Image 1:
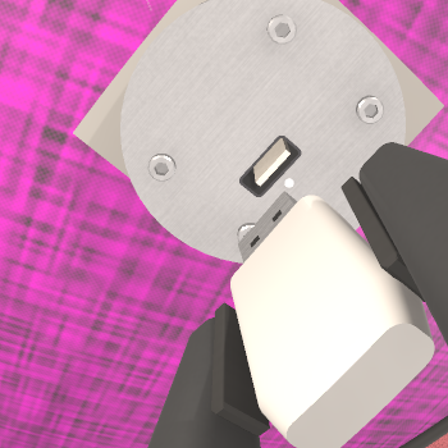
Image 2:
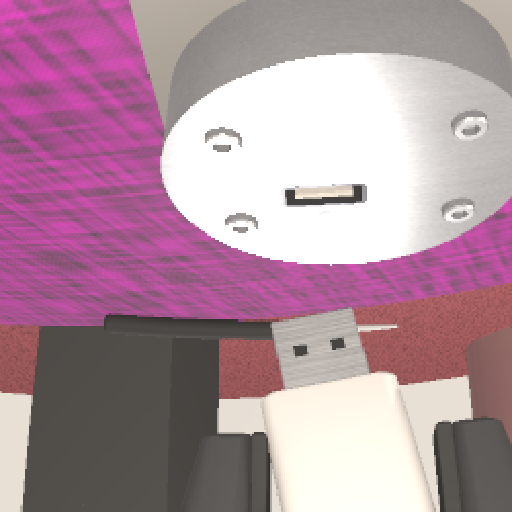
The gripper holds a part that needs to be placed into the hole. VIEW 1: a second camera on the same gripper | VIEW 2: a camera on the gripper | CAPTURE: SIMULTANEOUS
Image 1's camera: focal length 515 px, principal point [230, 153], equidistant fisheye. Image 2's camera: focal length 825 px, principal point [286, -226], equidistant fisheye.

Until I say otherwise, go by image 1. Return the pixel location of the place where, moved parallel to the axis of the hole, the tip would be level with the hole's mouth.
[262, 175]

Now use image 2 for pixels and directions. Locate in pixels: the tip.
[312, 320]

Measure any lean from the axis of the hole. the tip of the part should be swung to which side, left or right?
right

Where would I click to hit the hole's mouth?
[323, 195]

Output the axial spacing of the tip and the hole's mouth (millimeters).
23

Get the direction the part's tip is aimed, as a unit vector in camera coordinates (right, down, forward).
[-0.17, -0.43, 0.89]

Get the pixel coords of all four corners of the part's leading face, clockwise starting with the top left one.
[270, 321], [352, 306], [352, 318], [273, 333]

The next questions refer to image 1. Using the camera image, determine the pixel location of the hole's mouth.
[270, 166]

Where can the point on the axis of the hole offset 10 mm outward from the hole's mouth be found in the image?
[273, 185]

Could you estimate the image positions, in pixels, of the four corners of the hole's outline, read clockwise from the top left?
[281, 136], [299, 152], [259, 195], [240, 181]

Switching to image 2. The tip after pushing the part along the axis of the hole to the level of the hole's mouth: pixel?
[308, 196]

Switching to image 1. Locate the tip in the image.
[270, 225]

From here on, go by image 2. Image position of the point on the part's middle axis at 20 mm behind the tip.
[340, 439]

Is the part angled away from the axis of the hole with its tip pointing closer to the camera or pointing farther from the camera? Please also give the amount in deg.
1 degree farther

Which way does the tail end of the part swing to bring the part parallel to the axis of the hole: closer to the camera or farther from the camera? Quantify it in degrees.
1 degree farther

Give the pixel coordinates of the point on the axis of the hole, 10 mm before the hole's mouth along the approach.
[326, 246]

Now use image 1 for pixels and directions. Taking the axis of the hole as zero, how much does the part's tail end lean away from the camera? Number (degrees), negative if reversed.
-6

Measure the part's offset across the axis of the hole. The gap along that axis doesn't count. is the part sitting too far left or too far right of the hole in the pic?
too far left

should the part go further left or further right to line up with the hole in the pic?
further right
